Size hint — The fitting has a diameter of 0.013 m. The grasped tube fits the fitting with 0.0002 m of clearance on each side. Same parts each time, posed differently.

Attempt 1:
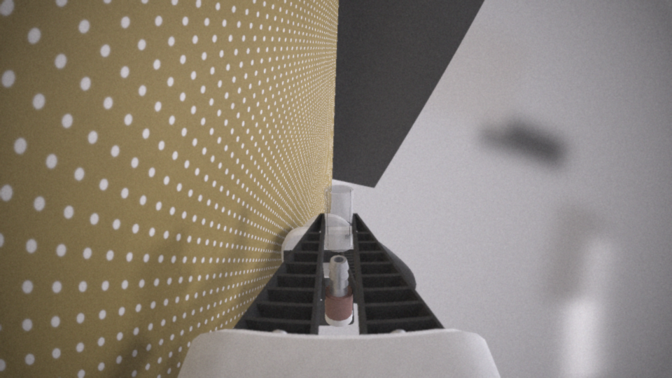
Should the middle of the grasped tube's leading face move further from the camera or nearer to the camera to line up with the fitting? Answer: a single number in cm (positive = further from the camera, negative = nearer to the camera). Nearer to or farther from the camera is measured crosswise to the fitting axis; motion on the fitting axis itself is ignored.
0.0
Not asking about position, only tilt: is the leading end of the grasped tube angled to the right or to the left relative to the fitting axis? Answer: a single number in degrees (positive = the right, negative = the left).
0
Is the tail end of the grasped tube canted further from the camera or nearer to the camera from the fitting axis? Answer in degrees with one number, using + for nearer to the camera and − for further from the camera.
0
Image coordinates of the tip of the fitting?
(338, 259)

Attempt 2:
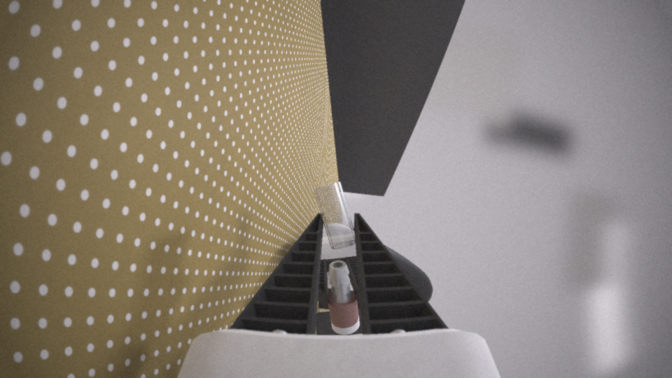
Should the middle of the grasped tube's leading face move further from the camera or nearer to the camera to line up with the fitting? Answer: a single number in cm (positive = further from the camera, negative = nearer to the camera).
0.0
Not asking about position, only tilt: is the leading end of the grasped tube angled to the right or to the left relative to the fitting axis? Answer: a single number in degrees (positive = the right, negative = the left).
10
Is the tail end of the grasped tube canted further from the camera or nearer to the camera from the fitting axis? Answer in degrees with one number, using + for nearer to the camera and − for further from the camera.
-16
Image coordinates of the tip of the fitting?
(337, 264)

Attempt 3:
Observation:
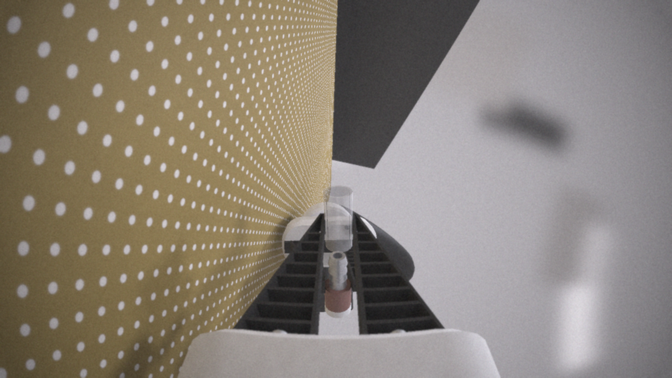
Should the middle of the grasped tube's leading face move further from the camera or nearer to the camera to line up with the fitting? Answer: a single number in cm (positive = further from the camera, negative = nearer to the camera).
0.4
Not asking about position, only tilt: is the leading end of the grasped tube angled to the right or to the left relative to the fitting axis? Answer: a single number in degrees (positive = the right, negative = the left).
1
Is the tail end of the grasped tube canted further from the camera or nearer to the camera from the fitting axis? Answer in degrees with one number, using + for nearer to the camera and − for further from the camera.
1
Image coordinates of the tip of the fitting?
(337, 255)

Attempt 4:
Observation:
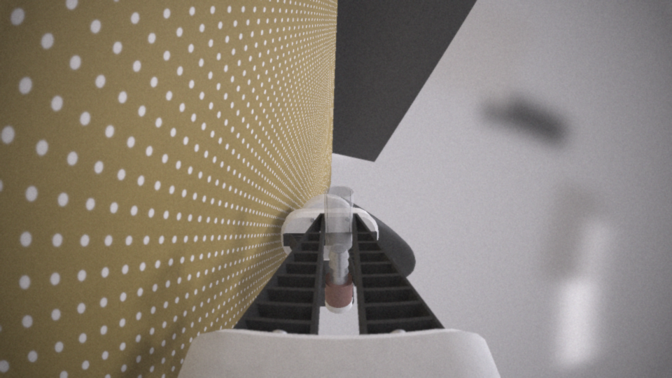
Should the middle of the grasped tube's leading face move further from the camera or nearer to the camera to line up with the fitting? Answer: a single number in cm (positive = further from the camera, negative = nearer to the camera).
0.0
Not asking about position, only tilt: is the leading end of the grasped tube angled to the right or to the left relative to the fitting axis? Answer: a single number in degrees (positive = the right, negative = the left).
0
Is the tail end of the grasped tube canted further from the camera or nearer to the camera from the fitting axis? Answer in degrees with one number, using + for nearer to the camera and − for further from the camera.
0
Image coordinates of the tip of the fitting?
(338, 248)

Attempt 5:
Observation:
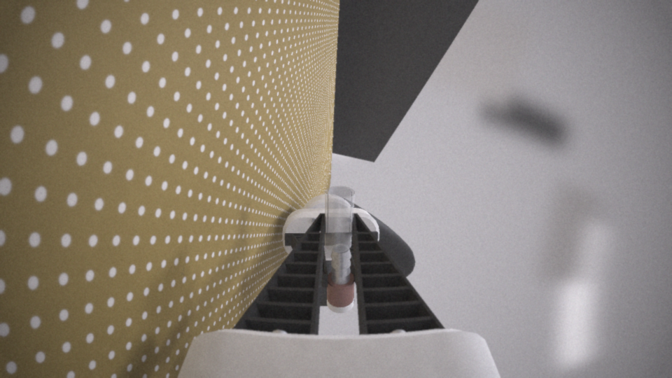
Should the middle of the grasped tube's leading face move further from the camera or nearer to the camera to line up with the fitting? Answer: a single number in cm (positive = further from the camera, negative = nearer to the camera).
0.1
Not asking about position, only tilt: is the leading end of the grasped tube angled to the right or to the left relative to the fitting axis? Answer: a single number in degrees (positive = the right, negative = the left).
-2
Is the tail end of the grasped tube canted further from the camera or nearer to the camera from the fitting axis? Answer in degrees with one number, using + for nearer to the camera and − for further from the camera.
0
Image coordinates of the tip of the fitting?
(341, 248)

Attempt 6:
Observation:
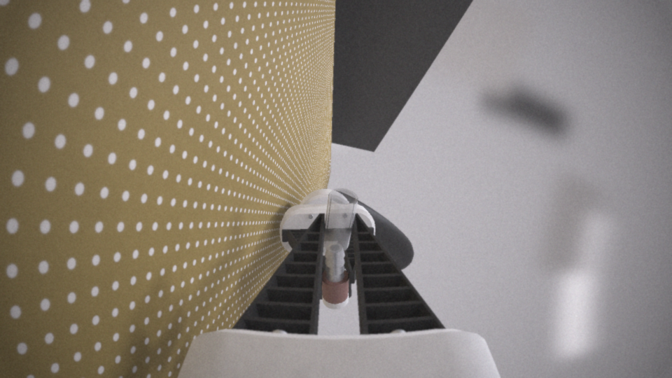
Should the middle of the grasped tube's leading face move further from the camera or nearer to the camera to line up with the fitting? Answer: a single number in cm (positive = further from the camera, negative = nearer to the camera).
0.2
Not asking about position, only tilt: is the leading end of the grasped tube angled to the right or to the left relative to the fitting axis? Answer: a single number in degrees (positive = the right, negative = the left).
-7
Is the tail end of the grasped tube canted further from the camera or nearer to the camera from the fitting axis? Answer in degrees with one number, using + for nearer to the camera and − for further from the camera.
7
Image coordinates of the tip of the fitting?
(334, 247)

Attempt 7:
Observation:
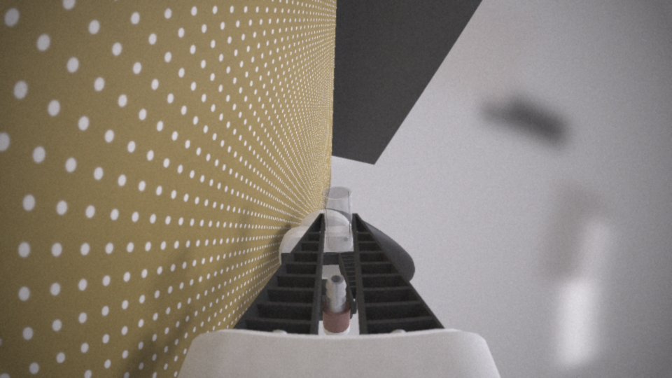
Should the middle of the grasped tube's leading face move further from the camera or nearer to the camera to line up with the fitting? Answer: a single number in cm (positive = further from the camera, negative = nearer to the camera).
-1.2
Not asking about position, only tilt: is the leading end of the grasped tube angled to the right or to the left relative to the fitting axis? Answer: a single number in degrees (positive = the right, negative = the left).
3
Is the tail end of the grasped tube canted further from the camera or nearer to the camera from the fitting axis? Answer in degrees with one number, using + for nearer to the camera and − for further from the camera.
2
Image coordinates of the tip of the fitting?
(335, 278)

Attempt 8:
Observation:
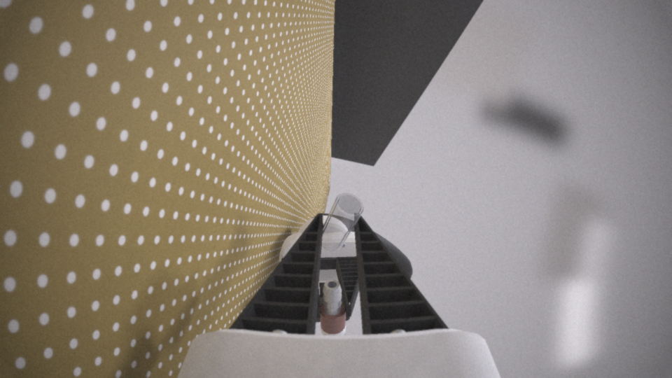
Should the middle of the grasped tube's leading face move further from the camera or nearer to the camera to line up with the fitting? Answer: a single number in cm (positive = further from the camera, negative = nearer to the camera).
-0.9
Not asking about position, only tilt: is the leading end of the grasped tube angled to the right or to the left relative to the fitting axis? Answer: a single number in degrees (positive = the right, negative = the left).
-17
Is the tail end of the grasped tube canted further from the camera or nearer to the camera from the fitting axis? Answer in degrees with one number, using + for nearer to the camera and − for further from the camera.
21
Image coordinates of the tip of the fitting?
(332, 284)
